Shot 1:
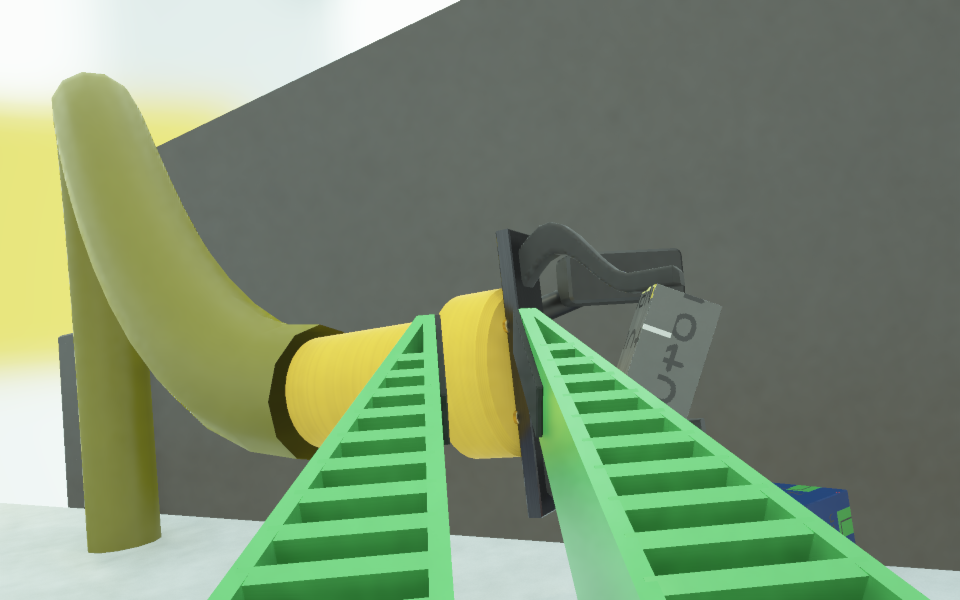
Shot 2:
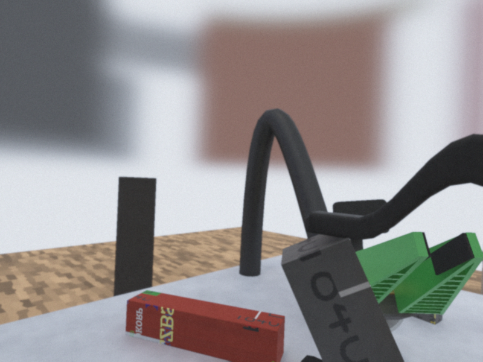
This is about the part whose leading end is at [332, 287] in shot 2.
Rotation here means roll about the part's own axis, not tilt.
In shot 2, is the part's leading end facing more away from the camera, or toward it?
Away
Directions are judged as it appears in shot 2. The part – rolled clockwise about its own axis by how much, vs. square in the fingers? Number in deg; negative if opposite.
-26
